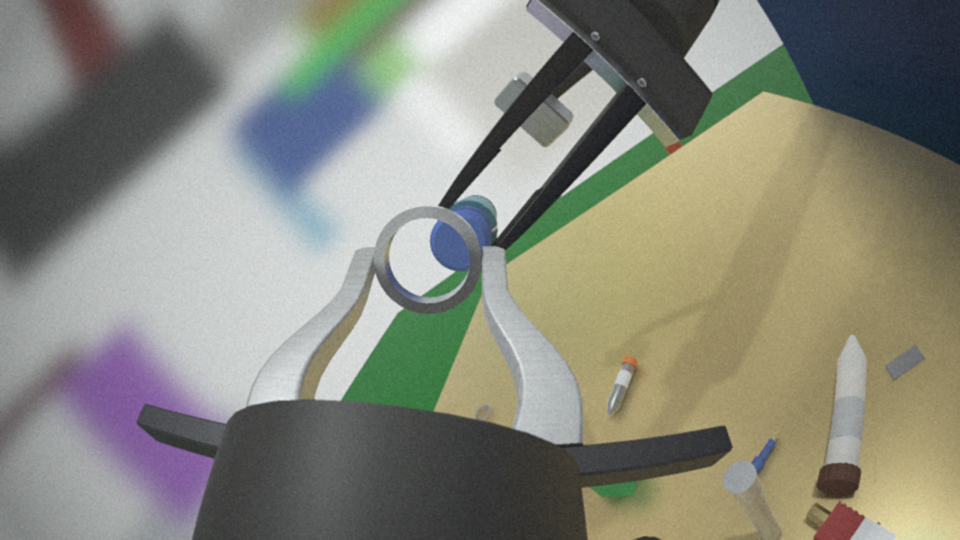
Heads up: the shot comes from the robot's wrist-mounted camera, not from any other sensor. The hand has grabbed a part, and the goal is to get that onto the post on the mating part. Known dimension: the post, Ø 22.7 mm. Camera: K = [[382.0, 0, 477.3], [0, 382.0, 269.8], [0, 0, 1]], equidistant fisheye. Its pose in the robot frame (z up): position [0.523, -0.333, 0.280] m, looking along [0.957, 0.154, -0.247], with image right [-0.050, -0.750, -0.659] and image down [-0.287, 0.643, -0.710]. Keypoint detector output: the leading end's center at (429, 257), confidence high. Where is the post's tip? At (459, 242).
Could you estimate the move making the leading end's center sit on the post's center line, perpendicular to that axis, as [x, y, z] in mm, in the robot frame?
[-0.6, -4.3, -4.0]
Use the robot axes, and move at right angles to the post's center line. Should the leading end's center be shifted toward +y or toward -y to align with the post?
-y
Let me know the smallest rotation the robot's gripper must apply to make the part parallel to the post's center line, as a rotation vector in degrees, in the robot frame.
[0, 1, -2]
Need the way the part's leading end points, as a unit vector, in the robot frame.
[1.00, 0.02, -0.09]
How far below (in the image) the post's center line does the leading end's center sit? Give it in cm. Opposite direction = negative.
-0.01
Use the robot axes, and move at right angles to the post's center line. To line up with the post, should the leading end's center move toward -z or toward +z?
-z
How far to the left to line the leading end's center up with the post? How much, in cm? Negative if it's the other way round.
-0.59
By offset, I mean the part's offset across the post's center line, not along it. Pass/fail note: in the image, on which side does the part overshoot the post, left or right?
Left
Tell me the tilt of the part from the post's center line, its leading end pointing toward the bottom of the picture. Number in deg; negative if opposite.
0.6
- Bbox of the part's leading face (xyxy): [378, 205, 481, 307]
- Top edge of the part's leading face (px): (428, 205)
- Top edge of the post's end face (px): (459, 217)
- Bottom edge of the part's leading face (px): (430, 307)
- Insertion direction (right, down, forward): [0.04, -0.22, 0.97]
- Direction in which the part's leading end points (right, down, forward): [0.00, -0.21, 0.98]
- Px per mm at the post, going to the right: 2.7
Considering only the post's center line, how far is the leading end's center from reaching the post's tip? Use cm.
Unclear when looking along the axis: about 2.10 to 3.60 cm. A look from the side would settle it.
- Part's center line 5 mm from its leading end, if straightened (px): (426, 261)
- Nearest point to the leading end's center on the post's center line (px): (449, 258)
